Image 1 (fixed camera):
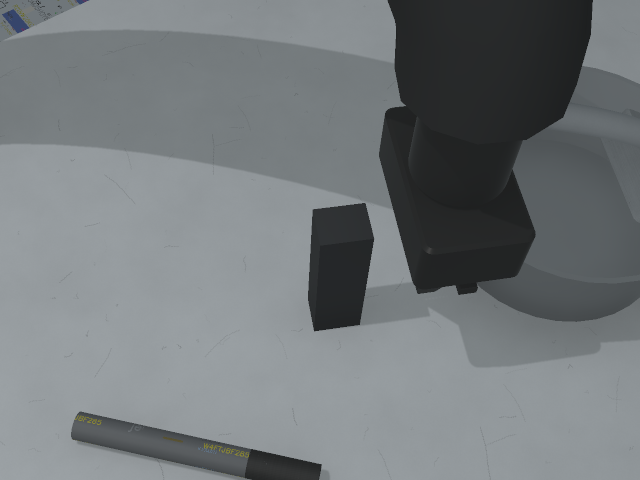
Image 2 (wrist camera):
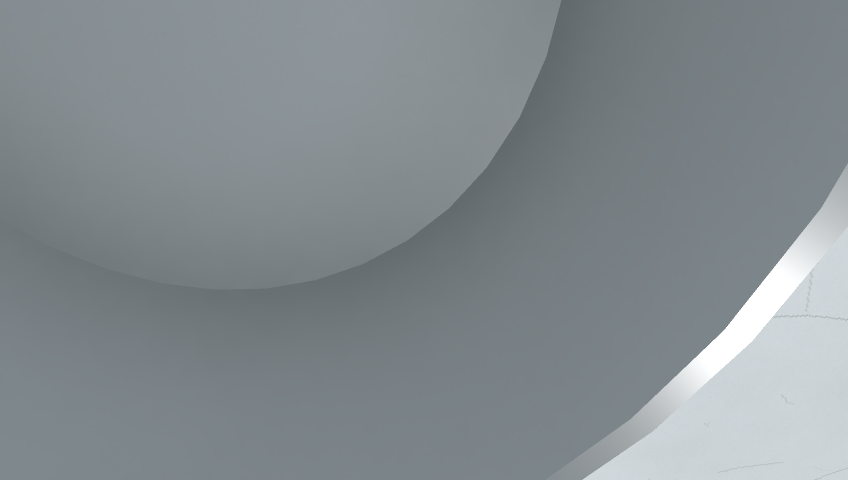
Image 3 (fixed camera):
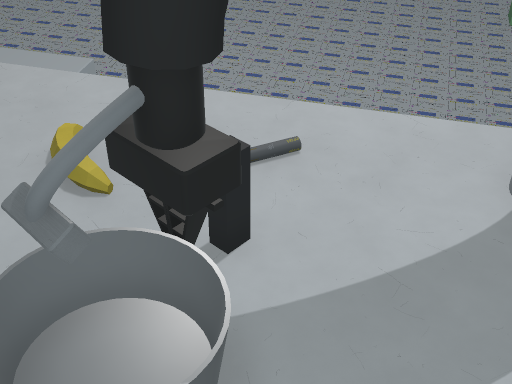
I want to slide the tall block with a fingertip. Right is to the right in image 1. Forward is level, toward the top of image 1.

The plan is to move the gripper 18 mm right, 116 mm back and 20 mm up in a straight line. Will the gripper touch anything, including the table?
No.
